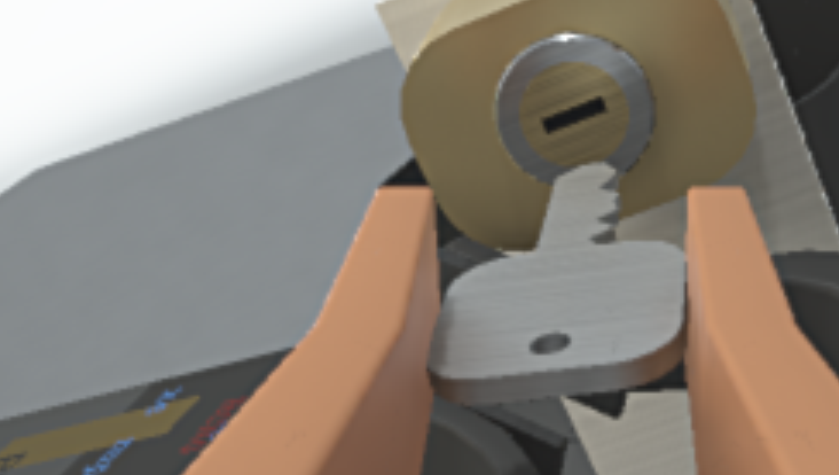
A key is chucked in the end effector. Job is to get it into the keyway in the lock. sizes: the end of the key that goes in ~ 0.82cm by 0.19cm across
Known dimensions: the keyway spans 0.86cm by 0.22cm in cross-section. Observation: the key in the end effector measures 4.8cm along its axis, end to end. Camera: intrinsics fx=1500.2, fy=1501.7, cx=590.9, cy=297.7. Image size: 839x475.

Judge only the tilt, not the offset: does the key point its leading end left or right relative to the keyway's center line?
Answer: right
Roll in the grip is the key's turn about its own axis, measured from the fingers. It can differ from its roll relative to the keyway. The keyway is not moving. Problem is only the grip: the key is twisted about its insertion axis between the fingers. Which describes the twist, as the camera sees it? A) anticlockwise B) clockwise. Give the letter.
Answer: A
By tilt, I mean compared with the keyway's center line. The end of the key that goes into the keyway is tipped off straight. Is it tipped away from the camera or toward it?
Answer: toward
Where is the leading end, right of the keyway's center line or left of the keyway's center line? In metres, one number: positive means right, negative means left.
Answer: +0.003
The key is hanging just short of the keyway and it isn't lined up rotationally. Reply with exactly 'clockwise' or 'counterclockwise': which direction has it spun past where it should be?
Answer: clockwise
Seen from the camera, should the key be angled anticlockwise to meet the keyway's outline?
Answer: Yes
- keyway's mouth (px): (574, 115)
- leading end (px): (594, 170)
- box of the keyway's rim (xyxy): [540, 95, 608, 134]
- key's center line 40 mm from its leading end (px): (557, 338)
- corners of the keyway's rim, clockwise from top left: (540, 119), (601, 95), (608, 110), (546, 134)
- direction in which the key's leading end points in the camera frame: [0.09, -0.48, 0.88]
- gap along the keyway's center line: 0.017 m
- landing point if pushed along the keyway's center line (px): (599, 127)
